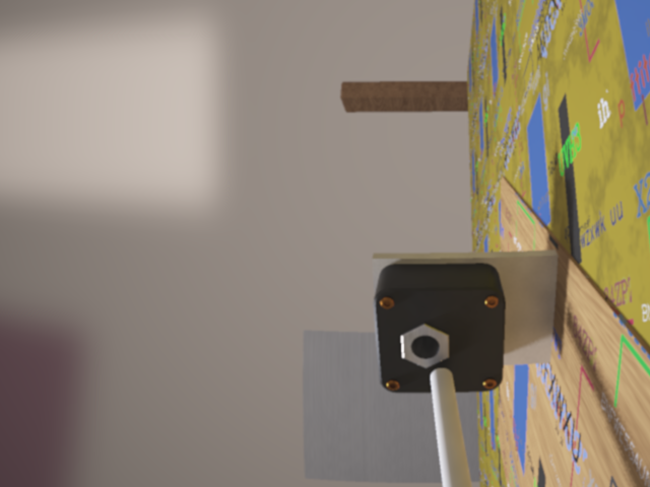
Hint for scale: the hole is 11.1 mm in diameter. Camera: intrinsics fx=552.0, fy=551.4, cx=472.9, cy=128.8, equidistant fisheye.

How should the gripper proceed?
Swing the held piece's back end 4° left, pivoting on its tip. Move the held piece 6.1 mm left and 11.4 mm to the near side. Then slide it straight in.
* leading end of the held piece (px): (441, 376)
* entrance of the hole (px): (425, 347)
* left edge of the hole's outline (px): (410, 347)
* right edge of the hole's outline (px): (439, 347)
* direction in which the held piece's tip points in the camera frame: [-0.13, -0.17, 0.98]
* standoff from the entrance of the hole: 3.8 mm
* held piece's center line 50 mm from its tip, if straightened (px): (444, 465)
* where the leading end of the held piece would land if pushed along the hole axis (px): (441, 371)
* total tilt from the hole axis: 4°
